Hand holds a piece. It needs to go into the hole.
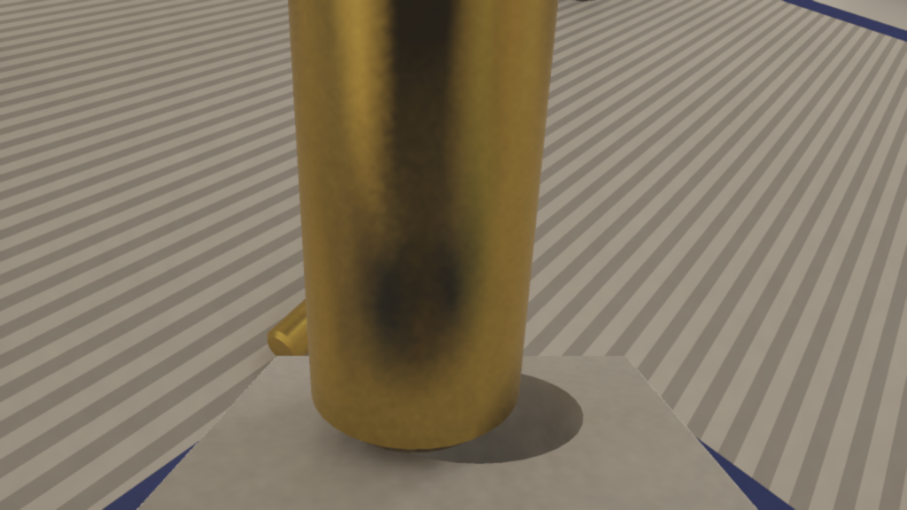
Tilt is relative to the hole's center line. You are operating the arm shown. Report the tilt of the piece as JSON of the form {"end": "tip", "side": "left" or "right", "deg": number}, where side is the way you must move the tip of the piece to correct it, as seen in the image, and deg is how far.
{"end": "tip", "side": "right", "deg": 2}
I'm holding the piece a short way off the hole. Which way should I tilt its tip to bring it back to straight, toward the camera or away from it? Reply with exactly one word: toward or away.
toward
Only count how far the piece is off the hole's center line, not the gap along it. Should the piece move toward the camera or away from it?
away
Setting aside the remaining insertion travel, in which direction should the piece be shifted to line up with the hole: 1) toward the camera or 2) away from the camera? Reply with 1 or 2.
2
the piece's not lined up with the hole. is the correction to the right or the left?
to the right
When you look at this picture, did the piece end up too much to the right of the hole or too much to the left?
left
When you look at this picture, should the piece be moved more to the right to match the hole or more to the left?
right
